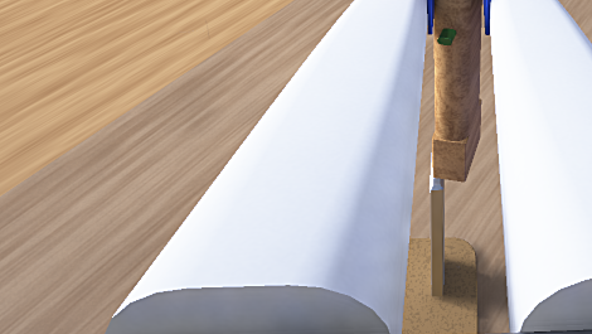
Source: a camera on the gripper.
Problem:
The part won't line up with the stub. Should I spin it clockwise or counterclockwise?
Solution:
Spin it 13.3° counterclockwise.
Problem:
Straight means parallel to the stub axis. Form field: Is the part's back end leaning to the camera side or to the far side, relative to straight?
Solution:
The back end leans 5.2° to the far side.
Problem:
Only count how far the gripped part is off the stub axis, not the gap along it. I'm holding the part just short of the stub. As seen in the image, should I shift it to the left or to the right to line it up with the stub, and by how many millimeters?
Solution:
To the left, 5.6 mm
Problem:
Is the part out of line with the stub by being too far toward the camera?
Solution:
No
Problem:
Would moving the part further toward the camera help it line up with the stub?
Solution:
Yes
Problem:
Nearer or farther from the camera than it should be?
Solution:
farther
